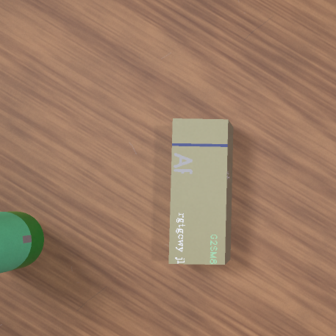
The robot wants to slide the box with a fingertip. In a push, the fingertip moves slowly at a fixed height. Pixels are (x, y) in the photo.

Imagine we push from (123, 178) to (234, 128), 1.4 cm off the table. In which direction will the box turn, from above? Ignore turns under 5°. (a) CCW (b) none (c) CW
c
